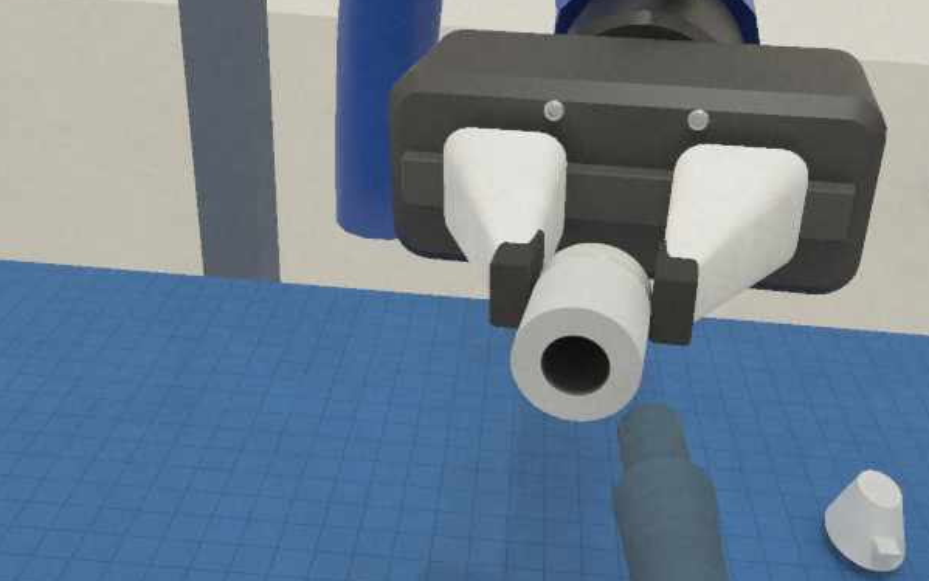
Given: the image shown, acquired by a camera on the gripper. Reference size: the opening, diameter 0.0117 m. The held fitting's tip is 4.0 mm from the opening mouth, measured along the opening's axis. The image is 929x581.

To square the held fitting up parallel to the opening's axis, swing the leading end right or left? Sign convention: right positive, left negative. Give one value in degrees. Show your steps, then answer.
Leading end at (649, 428)
30 mm back along its center line: (671, 539)
If it were straight, that would be at (635, 538)
The difference has a component of 35.1 px right
At about 6.7 px/mm, that's 35.1 / 6.7 = 5.2 mm
Its back end leans asin(5.2 / 30) = 10° that way, so its leading end points left
Final answer: 10

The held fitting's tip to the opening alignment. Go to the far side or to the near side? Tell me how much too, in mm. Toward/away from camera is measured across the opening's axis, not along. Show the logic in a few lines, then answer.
Leading end at (649, 428), opening at (575, 366)
Gap along the axis ≈ 4.0 mm
Pushed straight in, it lands at (651, 416)
Its miss has a component of 34.9 px to the far side
Scale that way ≈ 4.68 px/mm
Offset = 34.9 / 4.68 = 7.5 mm
Final answer: 7.5 mm to the near side

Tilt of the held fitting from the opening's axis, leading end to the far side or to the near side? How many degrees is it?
2° to the far side

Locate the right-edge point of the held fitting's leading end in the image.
(679, 431)

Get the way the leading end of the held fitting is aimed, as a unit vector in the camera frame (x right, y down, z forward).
[0.03, -0.50, 0.87]

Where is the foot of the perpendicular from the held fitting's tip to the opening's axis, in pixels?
(572, 377)
